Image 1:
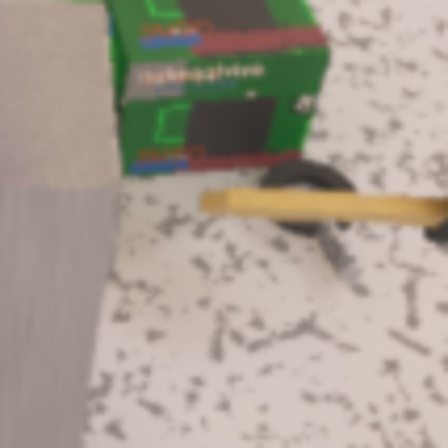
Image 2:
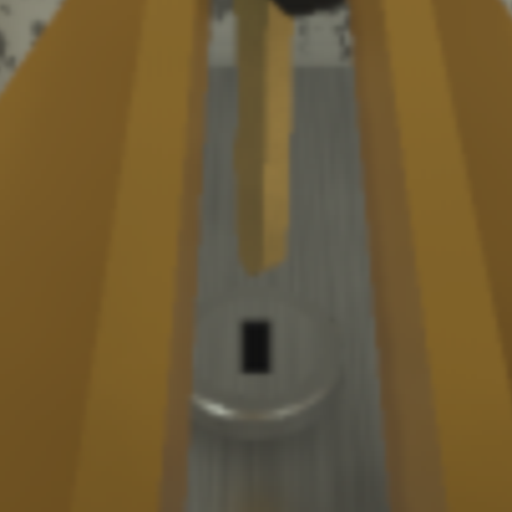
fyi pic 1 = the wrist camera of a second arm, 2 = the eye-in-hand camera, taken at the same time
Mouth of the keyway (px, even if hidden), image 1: [114, 208]
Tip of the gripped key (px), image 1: [200, 202]
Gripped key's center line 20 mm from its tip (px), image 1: [351, 208]
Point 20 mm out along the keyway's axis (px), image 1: [263, 213]
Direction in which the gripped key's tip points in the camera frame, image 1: [-1.00, -0.04, 0.05]
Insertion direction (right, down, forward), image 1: [-1.00, -0.03, 0.05]
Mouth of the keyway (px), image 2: [255, 346]
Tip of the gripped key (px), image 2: [257, 266]
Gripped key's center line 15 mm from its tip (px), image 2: [259, 132]
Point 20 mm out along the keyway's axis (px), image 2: [257, 177]
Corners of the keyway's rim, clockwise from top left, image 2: [240, 319], [270, 319], [271, 374], [239, 374]
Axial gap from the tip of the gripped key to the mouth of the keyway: 11 mm
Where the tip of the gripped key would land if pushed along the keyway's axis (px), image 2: [256, 359]
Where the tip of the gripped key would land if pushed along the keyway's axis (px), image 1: [115, 199]

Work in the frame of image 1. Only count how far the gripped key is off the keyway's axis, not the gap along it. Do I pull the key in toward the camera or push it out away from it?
Push it out away from the camera, 1 mm.

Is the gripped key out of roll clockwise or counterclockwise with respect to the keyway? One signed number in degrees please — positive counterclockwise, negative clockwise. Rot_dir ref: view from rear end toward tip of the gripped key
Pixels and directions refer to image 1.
28

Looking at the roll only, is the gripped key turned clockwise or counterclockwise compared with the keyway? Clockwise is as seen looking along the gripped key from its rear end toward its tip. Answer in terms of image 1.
Counterclockwise
